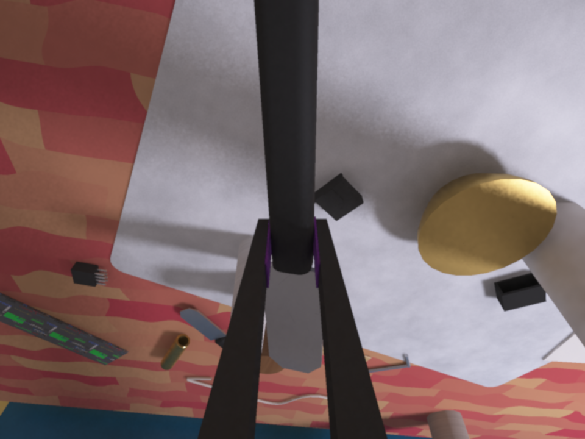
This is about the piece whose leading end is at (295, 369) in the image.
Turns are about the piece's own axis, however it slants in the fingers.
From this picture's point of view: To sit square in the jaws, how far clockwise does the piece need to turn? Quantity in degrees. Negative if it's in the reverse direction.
-13

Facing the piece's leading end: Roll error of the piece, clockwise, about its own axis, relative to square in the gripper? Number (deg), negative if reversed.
-13
